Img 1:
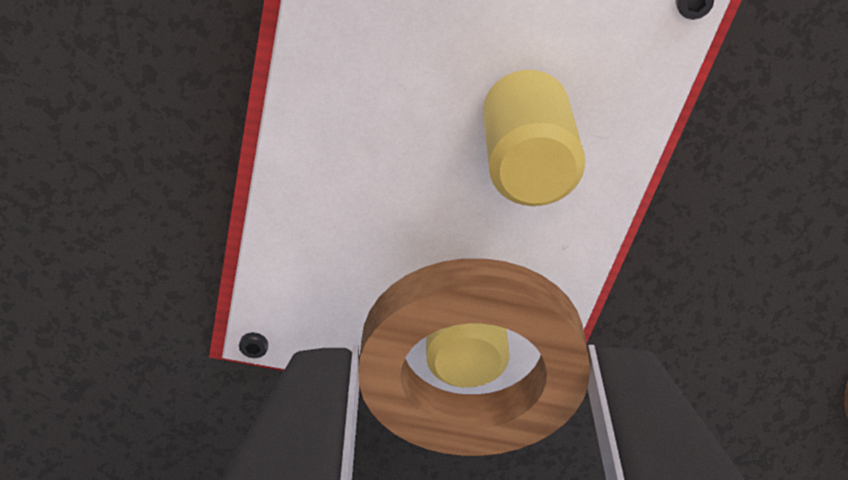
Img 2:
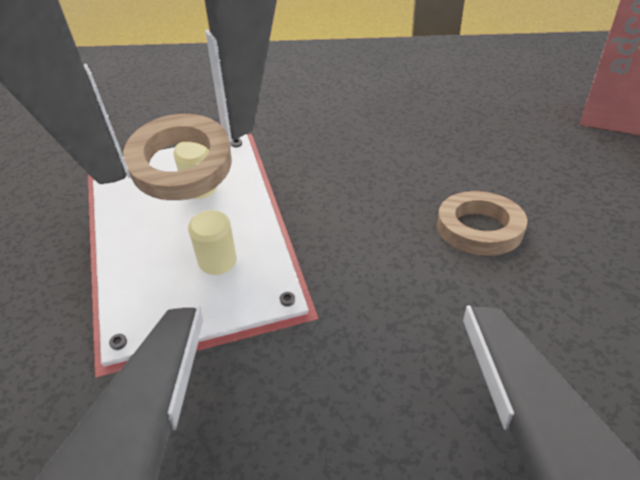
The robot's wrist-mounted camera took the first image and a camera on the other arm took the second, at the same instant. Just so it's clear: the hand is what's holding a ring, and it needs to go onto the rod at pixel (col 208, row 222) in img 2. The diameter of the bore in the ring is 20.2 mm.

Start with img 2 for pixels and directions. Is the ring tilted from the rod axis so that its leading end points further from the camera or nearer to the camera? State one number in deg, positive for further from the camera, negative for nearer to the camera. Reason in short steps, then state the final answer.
Leading end at x=181, y=164
10 mm back along its center line: x=174, y=139
If it were straight, that would be at x=175, y=138
The difference has a component of 0.7 px nearer to the camera
At about 2.1 px/mm, that's 0.7 / 2.1 = 0.3 mm
Its rear end leans asin(0.3 / 10) = 2° that way, so its leading end points further from the camera
So: +2
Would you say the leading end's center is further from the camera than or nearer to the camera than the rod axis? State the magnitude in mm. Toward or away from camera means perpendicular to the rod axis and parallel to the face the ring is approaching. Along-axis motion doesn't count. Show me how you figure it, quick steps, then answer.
Img 2: leading end at x=181, y=164, rod at x=208, y=222
Img 1: leading end at x=472, y=344, rod at x=468, y=363
Let g be the gap along the axis, d the offset away from img 2's camera, and s the offset to the right in img 2
s ≈ -3.7 mm
In img 2 it looks 19.8 mm out along the axis: 0.68 g + 0.73 d + 0.01 s = 19.8
In img 1 it looks -2.6 mm out along the axis: 0.67 g - 0.71 d + 0.21 s = -2.6
Solving: g = 13.1 mm, d = 15.0 mm
So: 15.0 mm further
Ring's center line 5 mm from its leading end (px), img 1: x=473, y=369
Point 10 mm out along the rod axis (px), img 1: x=470, y=406
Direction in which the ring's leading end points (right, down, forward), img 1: [0.02, -0.59, 0.80]
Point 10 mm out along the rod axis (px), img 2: x=203, y=200
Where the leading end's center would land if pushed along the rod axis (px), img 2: x=189, y=193
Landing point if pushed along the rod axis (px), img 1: x=468, y=289
